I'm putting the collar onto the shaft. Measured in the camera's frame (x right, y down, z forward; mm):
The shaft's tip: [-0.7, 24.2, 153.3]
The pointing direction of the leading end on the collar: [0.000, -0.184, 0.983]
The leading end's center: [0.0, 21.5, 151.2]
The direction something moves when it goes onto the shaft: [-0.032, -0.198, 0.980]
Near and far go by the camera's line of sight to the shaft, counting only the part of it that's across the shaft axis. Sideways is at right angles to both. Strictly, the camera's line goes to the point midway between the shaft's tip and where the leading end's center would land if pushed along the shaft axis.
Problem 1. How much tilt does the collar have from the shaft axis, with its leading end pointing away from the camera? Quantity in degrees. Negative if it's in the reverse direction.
1.0
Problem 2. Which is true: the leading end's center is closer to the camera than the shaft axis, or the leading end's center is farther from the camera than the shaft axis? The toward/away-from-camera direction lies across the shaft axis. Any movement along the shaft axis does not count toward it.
closer
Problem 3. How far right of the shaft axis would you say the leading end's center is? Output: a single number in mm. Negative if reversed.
0.9
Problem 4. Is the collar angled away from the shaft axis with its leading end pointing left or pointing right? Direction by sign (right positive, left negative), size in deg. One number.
1.8
